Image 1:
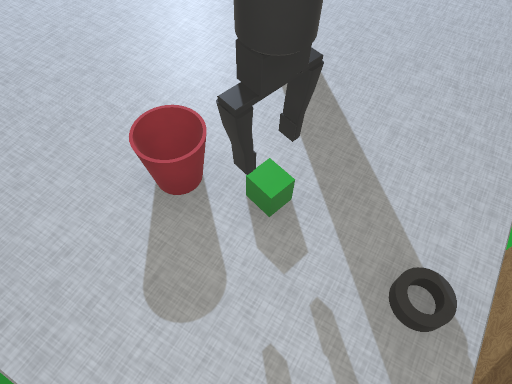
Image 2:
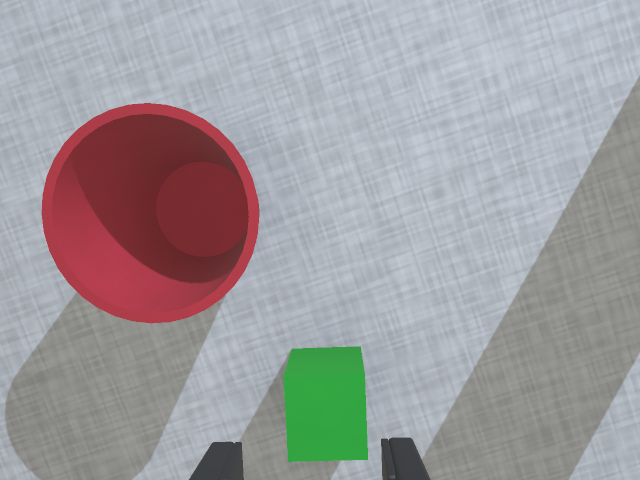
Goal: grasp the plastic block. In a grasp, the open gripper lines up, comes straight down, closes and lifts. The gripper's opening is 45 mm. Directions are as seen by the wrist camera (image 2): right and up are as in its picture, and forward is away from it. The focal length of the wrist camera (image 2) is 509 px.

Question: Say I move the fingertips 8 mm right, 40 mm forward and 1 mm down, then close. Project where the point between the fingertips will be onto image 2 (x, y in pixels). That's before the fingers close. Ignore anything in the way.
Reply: (334, 424)

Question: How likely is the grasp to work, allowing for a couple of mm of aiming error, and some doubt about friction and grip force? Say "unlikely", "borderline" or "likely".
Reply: unlikely
